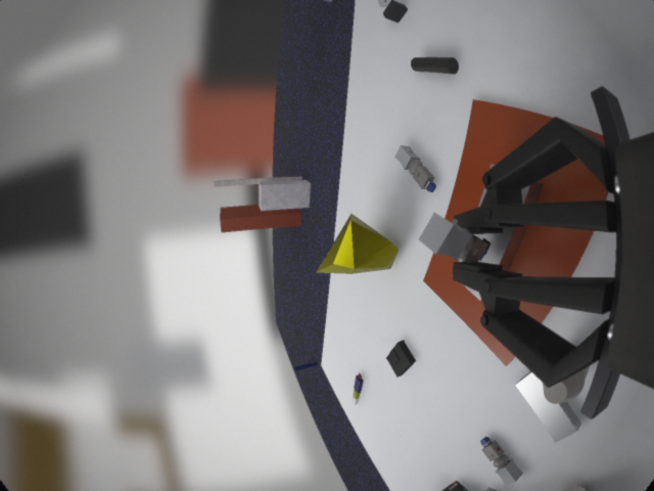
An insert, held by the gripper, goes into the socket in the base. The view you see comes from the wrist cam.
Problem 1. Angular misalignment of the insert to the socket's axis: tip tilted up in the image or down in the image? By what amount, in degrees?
15 degrees down

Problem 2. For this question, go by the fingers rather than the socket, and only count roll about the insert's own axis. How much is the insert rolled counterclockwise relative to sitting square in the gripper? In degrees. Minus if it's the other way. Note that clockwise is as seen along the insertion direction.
-31

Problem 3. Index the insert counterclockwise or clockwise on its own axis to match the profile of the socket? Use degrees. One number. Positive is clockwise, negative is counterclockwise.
-1

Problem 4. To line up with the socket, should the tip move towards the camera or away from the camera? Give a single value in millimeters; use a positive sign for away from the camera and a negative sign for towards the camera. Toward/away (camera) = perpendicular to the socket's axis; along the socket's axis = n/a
1.4

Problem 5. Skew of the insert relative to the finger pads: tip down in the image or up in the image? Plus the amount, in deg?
12 degrees down

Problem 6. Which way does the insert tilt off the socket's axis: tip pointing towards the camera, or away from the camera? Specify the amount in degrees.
14 degrees away

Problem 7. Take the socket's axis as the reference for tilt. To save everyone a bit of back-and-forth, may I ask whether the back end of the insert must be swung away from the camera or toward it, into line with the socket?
Away
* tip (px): (482, 253)
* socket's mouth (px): (484, 246)
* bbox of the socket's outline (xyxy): [478, 237, 491, 254]
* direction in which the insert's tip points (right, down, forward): [0.83, 0.21, 0.52]
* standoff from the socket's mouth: 6.7 mm
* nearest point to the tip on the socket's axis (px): (479, 247)
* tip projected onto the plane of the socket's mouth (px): (487, 252)
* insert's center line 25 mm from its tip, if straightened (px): (457, 260)
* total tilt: 20 degrees
